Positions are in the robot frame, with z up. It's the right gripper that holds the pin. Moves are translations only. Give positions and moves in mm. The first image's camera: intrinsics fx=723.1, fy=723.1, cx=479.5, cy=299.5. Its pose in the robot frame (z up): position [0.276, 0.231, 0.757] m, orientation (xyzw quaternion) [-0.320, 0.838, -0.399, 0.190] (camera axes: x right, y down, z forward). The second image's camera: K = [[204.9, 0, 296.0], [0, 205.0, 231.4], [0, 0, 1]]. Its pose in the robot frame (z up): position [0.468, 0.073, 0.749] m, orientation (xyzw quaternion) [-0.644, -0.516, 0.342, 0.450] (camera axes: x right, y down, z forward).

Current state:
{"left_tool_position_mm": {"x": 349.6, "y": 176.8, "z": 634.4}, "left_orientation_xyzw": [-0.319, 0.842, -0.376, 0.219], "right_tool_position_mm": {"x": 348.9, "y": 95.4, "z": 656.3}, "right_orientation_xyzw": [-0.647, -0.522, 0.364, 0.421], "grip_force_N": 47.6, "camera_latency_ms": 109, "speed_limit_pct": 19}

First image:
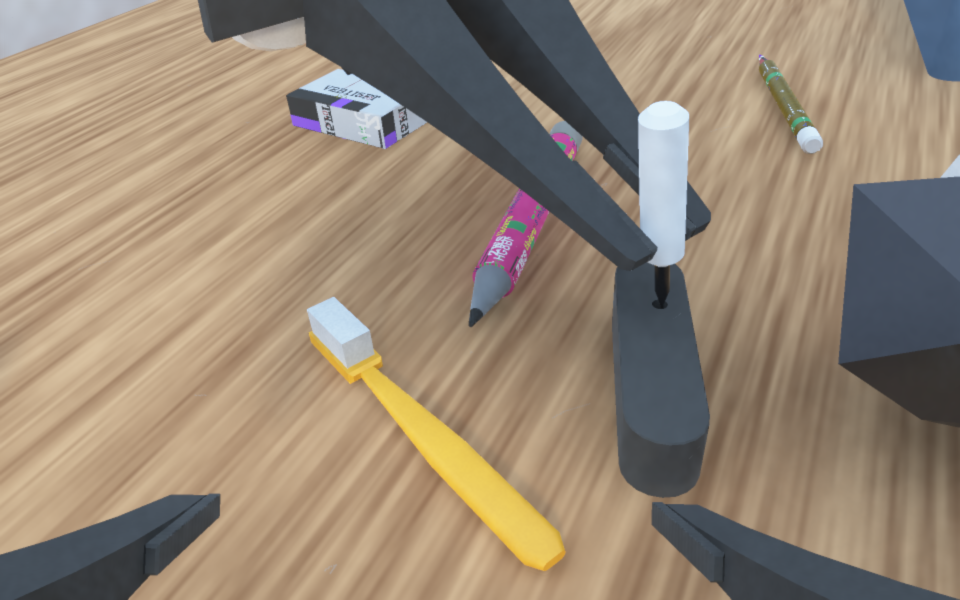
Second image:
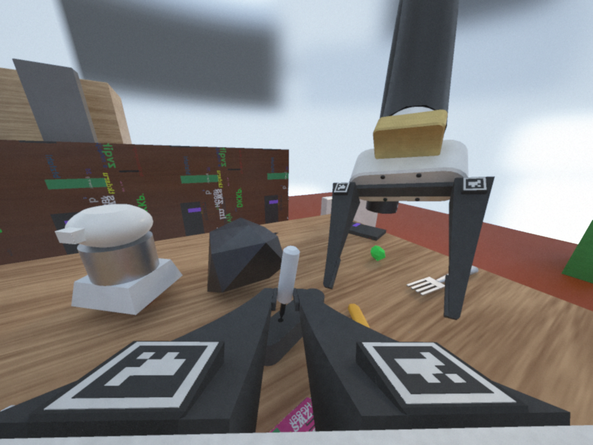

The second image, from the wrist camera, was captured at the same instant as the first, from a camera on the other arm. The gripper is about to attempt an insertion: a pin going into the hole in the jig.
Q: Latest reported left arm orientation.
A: [-0.319, 0.842, -0.376, 0.219]
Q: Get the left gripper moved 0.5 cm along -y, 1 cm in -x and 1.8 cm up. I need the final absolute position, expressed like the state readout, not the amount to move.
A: {"x": 339.6, "y": 171.8, "z": 652.4}
